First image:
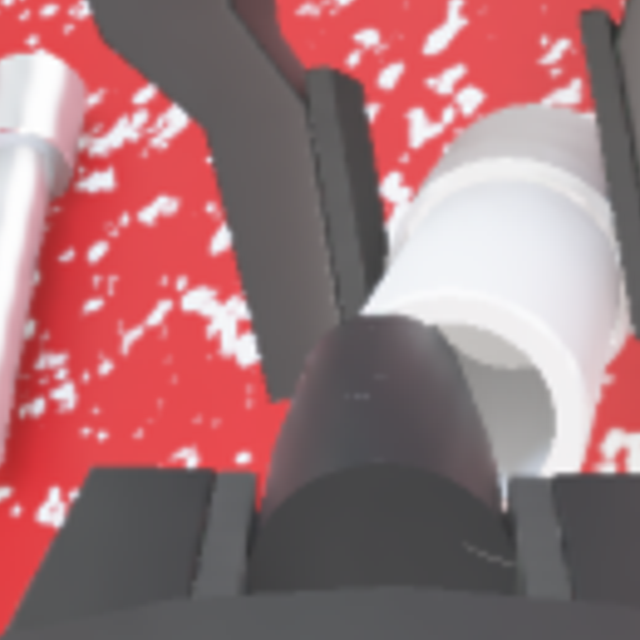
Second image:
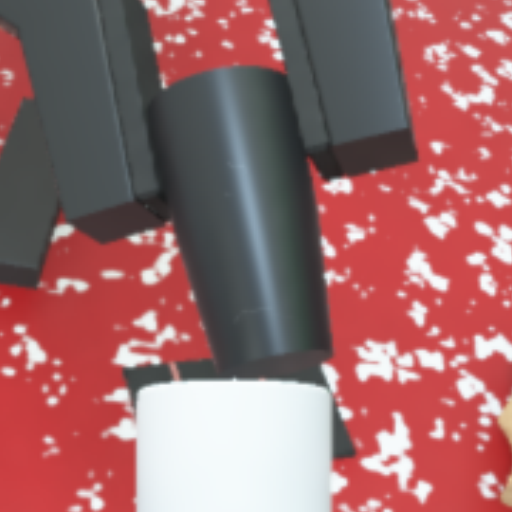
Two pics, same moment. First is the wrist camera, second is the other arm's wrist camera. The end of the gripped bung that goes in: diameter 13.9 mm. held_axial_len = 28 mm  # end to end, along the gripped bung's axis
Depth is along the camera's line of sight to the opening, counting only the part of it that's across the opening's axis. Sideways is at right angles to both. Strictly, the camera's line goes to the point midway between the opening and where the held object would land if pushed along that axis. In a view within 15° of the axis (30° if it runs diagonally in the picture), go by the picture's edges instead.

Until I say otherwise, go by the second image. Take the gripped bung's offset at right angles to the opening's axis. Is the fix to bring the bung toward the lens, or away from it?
Away from the lens, 3.7 mm.
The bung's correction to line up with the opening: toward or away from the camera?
Away
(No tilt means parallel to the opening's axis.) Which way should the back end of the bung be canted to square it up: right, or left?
It should be canted right.
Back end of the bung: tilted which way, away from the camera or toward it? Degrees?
Away from the camera, 3°
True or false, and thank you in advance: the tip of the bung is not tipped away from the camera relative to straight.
True
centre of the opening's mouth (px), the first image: [455, 417]
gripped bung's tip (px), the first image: [383, 387]
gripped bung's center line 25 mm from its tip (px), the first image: [382, 562]
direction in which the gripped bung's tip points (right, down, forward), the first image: [0.00, -0.39, 0.92]
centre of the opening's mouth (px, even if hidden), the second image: [234, 391]
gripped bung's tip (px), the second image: [276, 366]
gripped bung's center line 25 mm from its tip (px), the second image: [225, 124]
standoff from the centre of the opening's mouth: 2.0 mm
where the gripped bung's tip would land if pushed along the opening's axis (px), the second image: [276, 386]
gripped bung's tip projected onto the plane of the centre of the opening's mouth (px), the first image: [388, 376]
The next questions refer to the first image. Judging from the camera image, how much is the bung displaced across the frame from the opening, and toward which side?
5.4 mm toward the left
